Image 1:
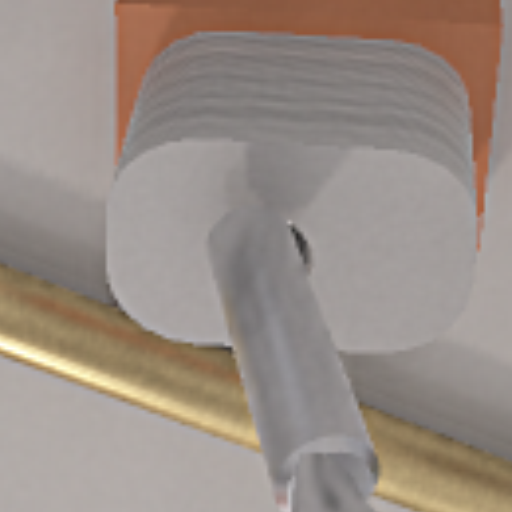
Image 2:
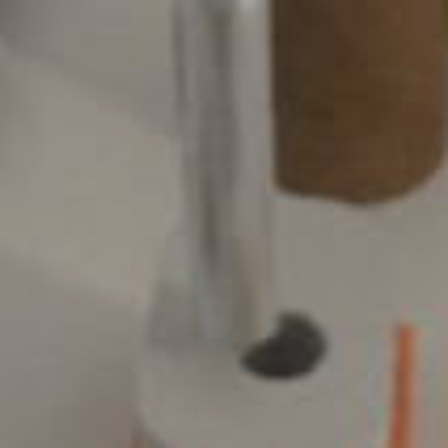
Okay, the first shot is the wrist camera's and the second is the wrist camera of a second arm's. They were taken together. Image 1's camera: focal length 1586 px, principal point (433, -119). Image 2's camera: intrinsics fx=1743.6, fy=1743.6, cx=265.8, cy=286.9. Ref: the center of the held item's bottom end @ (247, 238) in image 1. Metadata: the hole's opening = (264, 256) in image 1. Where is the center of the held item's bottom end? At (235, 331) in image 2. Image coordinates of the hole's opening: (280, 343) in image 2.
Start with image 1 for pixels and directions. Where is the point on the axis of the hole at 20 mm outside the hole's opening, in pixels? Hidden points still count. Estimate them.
(243, 417)
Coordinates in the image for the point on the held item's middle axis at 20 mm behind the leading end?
(295, 384)
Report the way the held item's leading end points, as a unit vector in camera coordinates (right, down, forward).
[-0.28, -0.34, 0.90]
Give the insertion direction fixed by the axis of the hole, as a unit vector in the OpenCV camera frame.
[-0.02, -0.40, 0.92]
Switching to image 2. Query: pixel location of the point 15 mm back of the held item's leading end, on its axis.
(228, 175)
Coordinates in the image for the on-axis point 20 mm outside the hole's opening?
(284, 175)
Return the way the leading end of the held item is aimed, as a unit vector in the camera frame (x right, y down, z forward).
[0.03, 0.86, 0.51]
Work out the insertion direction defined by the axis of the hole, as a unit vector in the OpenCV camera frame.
[-0.01, 0.69, 0.72]
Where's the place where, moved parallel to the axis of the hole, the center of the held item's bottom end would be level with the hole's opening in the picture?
(235, 351)
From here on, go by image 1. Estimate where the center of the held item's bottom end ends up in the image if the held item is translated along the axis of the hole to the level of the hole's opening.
(250, 220)
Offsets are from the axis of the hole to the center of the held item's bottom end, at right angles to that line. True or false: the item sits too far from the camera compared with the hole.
False
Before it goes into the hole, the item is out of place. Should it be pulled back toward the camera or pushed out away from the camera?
Pushed out
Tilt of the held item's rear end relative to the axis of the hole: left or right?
Right
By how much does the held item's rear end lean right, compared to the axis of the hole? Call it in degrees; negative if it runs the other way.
15
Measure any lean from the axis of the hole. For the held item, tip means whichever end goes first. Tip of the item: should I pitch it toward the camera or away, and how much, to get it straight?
Toward, 5°
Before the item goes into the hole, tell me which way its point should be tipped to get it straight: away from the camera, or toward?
Toward
